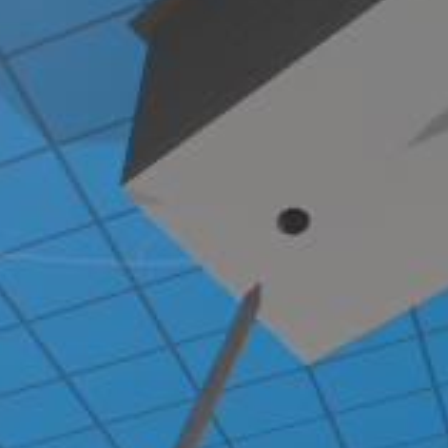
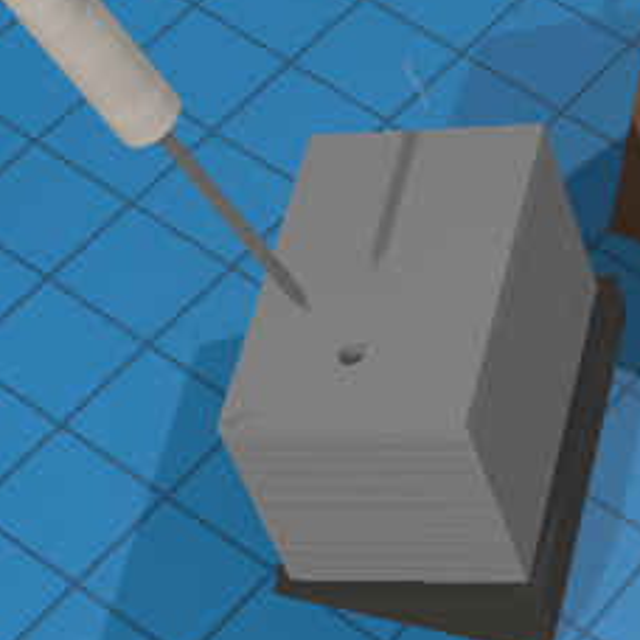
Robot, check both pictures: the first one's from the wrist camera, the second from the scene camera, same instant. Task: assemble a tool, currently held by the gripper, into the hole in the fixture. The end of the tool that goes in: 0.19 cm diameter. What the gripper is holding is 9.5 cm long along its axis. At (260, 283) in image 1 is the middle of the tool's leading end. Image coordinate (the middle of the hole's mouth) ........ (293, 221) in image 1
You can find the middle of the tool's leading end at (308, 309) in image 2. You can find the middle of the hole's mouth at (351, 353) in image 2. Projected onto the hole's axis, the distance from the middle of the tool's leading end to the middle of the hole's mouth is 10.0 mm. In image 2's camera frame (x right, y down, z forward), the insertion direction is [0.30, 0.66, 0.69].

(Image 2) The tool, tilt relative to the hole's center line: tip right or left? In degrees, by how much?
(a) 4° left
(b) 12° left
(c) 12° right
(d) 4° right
c
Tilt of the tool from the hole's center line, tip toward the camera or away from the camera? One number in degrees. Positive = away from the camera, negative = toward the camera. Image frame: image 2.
1
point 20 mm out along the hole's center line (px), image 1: (280, 355)
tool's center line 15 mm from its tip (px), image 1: (216, 379)
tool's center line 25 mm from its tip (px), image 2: (202, 182)
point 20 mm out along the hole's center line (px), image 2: (302, 239)
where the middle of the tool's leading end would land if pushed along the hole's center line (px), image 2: (332, 365)
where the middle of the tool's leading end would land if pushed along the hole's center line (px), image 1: (267, 219)
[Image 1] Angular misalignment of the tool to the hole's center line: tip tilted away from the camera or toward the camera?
away
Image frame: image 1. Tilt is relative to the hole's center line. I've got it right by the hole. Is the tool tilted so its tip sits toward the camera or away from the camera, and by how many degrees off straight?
Tip away from the camera, 3°
